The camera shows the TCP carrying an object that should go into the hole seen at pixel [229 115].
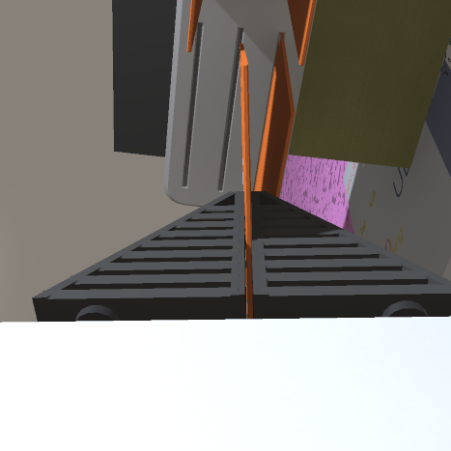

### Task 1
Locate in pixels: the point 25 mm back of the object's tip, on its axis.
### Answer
[244, 161]

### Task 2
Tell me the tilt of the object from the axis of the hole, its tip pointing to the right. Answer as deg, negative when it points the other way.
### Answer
0

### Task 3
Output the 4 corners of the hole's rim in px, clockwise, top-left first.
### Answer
[238, 31], [243, 32], [222, 188], [218, 188]

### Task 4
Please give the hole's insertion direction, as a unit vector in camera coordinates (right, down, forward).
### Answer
[0.04, -0.51, 0.86]

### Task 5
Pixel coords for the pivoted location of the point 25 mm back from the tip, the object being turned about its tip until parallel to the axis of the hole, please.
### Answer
[243, 189]

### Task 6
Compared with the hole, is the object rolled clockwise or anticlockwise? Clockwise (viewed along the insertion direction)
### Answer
anticlockwise

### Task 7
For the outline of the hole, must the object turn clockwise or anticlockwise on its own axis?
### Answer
clockwise

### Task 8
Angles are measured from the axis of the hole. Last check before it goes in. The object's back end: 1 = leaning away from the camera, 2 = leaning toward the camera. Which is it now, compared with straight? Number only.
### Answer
2

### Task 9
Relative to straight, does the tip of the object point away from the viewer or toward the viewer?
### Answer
away

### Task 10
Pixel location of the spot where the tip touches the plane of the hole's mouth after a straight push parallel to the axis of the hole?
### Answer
[244, 115]

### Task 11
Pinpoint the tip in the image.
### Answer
[243, 141]

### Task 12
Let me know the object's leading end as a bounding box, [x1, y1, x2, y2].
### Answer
[239, 48, 247, 229]

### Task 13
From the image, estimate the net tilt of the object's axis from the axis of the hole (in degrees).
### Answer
17°
